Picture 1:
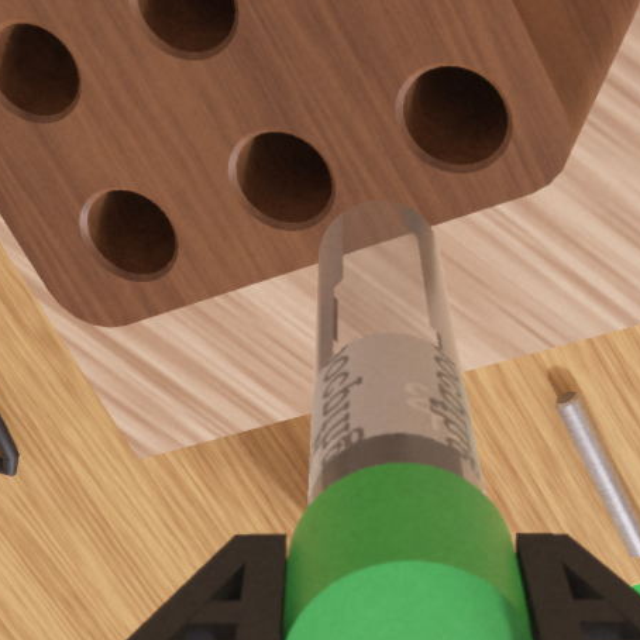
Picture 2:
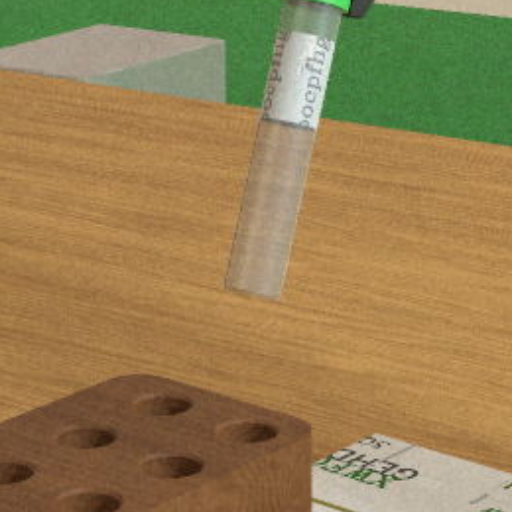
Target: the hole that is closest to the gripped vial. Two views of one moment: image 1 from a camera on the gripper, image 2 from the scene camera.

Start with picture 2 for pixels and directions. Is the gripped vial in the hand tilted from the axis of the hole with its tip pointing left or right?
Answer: left
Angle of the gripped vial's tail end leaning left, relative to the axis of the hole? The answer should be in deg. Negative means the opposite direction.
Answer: -12.4
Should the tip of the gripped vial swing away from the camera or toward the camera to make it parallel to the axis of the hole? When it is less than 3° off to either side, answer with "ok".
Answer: away
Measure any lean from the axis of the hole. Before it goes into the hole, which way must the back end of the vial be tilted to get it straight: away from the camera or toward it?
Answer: The back end must be tilted 19.0° toward the camera.
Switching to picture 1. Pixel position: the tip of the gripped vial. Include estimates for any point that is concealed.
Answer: (379,255)
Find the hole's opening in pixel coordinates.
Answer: (453,118)
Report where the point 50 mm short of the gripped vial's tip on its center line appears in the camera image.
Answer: (391,434)
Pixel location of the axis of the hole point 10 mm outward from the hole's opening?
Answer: (433,150)
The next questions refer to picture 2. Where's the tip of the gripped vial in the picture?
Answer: (251,295)
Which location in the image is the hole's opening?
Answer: (247,430)
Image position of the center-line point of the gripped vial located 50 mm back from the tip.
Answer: (293,98)
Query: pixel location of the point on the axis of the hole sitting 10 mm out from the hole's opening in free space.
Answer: (247,393)
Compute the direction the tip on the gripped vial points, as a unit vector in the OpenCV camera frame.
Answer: [-0.21, 0.98, 0.03]
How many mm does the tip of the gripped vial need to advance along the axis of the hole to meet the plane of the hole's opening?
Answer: 36 mm
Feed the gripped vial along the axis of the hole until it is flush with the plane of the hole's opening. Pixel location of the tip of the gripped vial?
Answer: (251,431)
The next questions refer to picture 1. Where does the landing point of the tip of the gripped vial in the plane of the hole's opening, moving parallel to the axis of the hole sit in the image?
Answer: (458,126)
